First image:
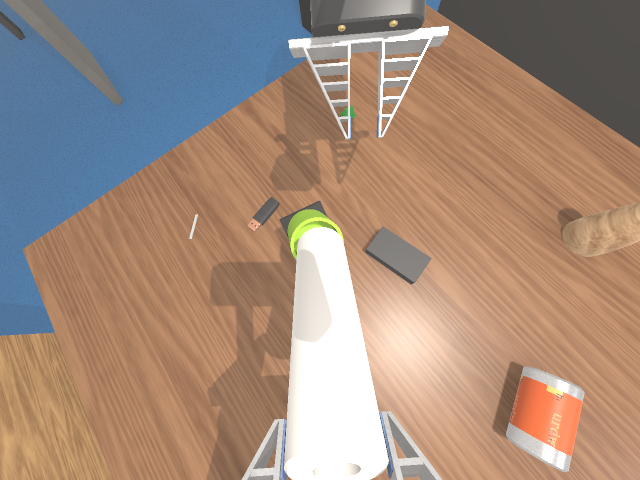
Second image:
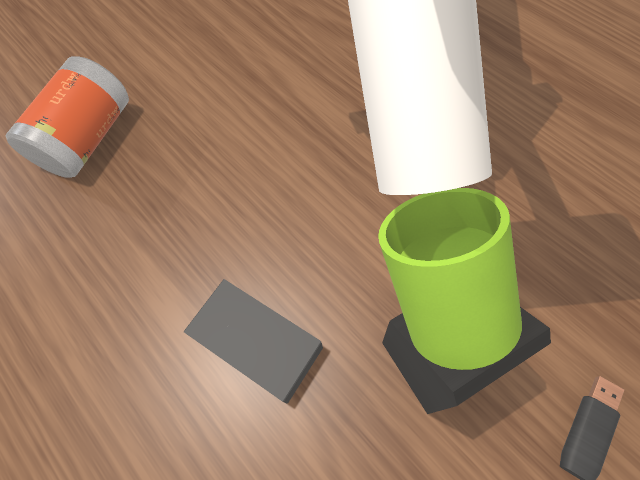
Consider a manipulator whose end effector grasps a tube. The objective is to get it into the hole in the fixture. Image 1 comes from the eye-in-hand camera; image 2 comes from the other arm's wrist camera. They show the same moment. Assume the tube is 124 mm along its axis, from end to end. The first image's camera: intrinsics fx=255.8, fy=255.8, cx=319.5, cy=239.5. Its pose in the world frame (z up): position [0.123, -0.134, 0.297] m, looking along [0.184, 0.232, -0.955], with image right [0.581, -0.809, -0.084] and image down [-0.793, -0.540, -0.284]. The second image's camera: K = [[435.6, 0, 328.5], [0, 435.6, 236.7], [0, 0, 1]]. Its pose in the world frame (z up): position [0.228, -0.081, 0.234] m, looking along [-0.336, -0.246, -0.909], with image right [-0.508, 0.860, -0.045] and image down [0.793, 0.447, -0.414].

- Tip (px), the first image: [320, 247]
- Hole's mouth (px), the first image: [317, 244]
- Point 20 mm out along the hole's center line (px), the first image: [321, 251]
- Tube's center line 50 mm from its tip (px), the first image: [324, 298]
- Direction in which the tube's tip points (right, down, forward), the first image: [-0.04, -0.55, 0.83]
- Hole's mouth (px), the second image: [440, 223]
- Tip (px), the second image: [433, 181]
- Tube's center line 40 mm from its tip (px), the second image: [415, 42]
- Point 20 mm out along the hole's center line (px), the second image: [429, 171]
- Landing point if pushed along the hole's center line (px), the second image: [443, 226]
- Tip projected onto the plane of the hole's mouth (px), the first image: [316, 241]

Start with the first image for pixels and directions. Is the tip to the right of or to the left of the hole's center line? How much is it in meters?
0.000 m

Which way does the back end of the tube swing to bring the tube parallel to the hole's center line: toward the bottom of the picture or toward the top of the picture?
Up

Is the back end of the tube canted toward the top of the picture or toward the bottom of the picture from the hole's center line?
Down

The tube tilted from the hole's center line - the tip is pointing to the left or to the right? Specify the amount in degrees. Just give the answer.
Right, 7°

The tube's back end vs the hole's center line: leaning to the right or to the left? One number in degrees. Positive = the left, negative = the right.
7

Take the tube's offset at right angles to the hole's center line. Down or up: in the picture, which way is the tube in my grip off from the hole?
up

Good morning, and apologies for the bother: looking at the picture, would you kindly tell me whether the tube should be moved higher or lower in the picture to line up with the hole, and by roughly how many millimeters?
Lower, by 2 mm

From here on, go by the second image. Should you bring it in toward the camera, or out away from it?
Out away from it

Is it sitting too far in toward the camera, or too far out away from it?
Too far in toward the camera

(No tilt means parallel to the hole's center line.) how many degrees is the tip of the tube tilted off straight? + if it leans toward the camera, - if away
+20°
